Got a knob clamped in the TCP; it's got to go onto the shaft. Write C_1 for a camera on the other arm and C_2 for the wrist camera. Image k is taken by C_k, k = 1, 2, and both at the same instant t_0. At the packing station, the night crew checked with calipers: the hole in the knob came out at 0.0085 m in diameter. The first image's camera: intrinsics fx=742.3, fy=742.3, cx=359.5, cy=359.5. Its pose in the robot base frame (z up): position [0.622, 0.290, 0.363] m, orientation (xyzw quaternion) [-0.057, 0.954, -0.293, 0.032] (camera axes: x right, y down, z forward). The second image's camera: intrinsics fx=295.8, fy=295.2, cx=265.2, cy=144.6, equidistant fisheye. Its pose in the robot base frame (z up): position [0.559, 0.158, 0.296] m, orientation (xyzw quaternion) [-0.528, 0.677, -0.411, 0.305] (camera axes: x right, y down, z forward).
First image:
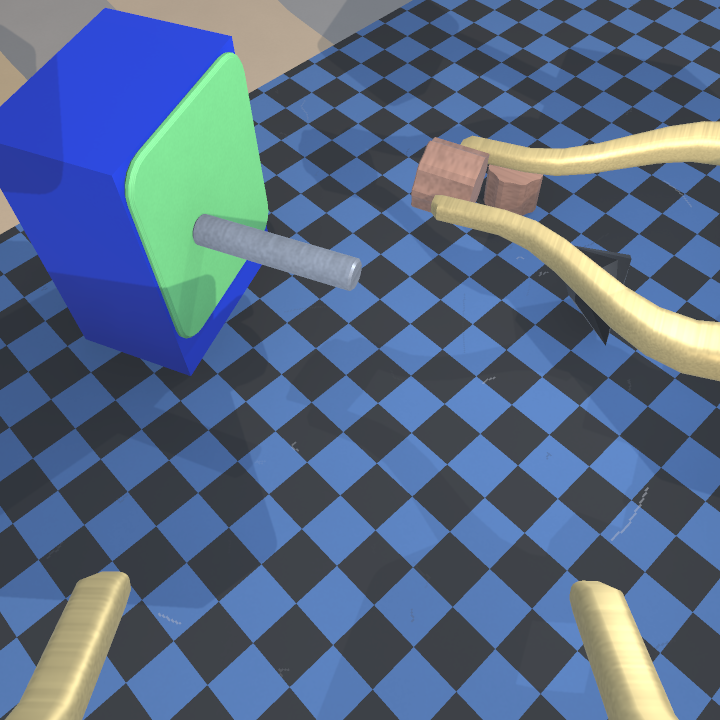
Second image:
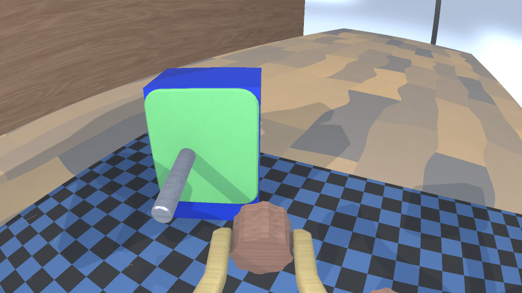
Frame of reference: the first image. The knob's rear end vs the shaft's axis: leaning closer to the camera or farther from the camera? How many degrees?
3.1 degrees farther
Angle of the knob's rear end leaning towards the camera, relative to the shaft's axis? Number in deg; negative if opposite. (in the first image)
-3.1
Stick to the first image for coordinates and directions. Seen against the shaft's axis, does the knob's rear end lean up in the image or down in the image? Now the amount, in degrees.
2.8 degrees down
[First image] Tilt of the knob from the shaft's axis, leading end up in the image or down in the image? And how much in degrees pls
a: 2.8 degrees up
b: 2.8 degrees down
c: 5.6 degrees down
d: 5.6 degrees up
a
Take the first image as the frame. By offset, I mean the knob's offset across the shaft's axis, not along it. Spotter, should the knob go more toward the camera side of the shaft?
Yes
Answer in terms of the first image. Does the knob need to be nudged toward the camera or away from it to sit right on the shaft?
Toward it
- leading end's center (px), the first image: (422, 171)
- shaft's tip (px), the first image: (356, 275)
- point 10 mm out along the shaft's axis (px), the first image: (394, 286)
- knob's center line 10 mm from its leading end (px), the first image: (458, 183)
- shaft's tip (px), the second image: (161, 215)
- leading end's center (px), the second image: (262, 220)
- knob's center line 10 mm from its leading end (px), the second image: (261, 244)
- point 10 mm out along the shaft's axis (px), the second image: (153, 235)
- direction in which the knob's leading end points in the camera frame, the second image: [0.00, -0.54, 0.84]
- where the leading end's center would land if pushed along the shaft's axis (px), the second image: (262, 212)
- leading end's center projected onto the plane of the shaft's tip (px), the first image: (408, 168)
